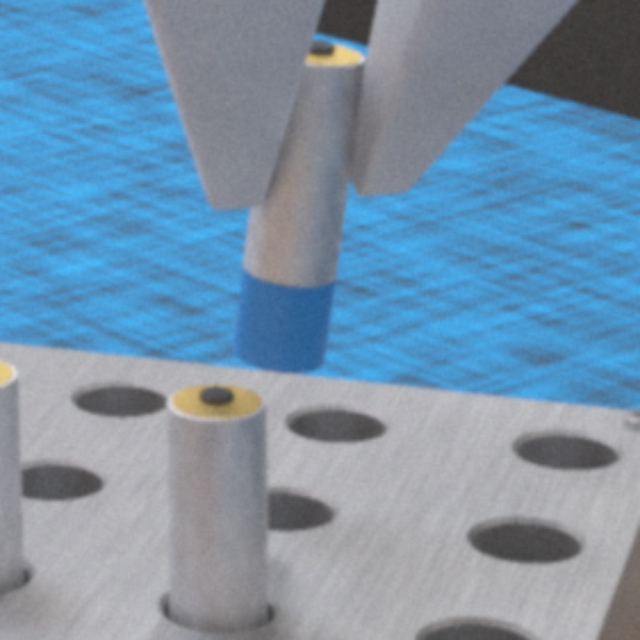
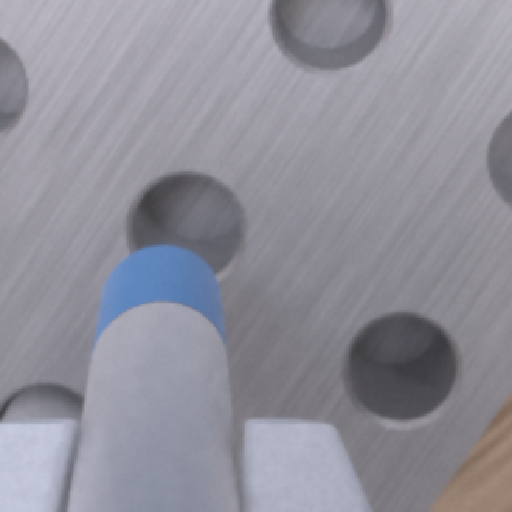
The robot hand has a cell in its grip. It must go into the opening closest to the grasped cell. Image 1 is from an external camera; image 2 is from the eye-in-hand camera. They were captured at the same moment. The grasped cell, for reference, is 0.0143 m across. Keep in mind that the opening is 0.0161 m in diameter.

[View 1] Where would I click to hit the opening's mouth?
(282, 508)

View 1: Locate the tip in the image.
(278, 358)

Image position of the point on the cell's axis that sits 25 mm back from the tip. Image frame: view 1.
(297, 207)

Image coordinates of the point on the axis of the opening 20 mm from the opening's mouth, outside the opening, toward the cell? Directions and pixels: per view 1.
(281, 390)

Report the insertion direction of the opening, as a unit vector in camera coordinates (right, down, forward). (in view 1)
[0.06, 0.97, 0.25]

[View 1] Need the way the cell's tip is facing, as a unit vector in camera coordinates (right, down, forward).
[-0.06, 0.96, 0.27]

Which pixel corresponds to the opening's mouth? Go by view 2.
(186, 230)

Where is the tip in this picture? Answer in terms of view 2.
(161, 301)

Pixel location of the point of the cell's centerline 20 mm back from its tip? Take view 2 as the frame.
(158, 395)

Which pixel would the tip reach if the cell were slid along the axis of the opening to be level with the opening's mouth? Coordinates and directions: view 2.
(184, 225)

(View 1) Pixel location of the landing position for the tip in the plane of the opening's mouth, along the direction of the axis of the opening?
(278, 506)

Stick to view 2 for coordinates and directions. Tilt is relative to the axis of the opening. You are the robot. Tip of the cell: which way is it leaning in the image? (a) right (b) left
b

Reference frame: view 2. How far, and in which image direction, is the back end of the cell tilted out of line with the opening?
7° to the right

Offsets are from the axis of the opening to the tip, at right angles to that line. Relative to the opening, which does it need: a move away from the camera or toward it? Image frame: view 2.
away

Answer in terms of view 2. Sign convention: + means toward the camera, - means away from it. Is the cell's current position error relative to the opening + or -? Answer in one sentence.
The error is +.
